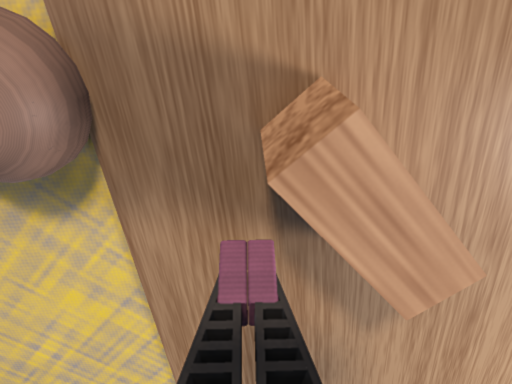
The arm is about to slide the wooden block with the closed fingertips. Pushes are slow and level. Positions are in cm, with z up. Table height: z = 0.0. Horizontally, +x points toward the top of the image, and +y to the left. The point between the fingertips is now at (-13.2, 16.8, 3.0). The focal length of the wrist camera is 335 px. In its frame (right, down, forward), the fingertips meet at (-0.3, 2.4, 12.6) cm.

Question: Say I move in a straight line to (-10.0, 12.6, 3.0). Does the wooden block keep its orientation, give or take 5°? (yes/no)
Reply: no

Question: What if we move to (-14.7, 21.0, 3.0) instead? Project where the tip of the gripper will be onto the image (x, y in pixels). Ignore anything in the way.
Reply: (140, 285)

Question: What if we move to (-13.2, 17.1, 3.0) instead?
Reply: (238, 254)

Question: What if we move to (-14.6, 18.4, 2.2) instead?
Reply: (209, 269)

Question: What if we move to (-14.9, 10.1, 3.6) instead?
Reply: (421, 296)
